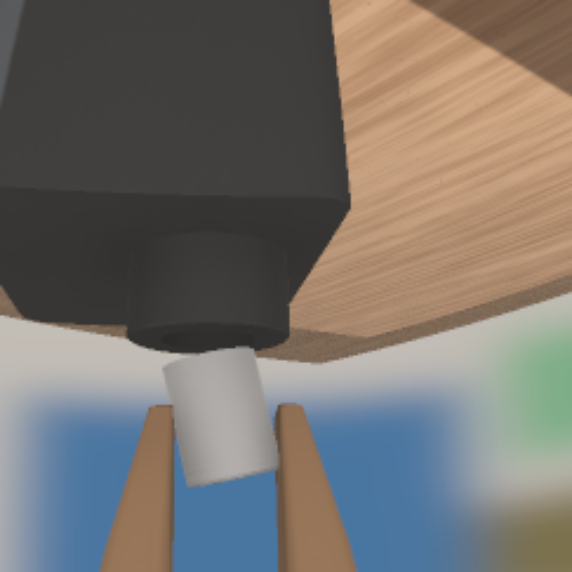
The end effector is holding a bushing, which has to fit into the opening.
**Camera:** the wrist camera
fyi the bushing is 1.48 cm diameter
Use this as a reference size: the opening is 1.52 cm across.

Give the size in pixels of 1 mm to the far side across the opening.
1.3

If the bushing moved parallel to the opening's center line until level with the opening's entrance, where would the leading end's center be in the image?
(208, 341)

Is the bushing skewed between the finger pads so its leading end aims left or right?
left

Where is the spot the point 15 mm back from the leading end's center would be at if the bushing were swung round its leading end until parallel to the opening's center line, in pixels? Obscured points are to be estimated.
(208, 452)

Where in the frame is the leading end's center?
(208, 360)

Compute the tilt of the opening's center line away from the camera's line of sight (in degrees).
78°

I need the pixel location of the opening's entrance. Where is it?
(208, 340)

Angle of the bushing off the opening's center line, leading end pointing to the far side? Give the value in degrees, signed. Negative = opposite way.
0

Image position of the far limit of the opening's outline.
(208, 349)

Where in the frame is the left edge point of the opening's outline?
(160, 340)

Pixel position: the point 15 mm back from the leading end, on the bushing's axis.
(228, 450)

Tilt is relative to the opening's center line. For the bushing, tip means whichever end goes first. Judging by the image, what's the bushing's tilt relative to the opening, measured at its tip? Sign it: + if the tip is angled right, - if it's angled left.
-12°
